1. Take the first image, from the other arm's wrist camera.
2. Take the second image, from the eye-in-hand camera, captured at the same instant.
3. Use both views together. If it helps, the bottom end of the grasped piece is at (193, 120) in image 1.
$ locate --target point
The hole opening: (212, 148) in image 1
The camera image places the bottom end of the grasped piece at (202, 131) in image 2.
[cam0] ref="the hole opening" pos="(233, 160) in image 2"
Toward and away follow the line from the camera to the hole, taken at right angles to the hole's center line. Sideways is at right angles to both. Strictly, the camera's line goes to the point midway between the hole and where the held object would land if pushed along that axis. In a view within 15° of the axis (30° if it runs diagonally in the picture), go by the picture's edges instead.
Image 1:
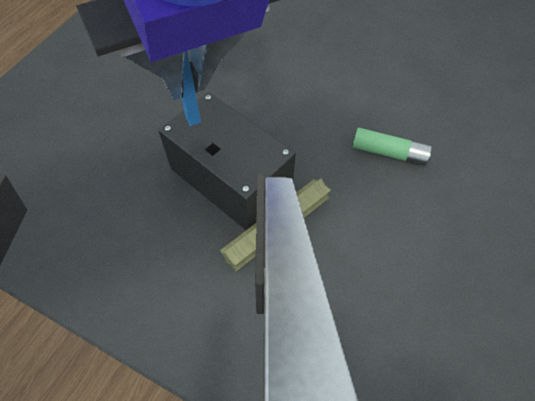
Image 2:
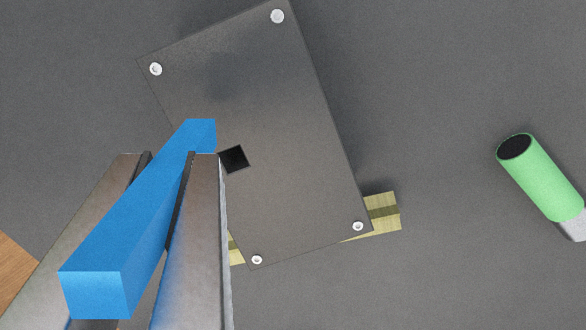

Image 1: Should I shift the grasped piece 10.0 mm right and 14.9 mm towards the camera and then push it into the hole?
No. Twist the grasped piece 22 degrees counterclockwise, as seen from its rear end. Then make that move, and guide it straight in.
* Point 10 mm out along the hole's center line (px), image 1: (211, 140)
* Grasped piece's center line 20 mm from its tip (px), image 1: (189, 100)
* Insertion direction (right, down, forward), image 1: [0.00, 0.51, 0.86]
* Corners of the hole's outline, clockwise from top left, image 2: (217, 153), (239, 145), (249, 166), (227, 174)
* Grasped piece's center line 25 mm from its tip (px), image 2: (181, 163)
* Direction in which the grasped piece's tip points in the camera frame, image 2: [0.00, -0.41, 0.91]
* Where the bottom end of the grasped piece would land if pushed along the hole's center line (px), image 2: (212, 115)
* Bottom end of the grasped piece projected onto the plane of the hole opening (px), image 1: (196, 135)
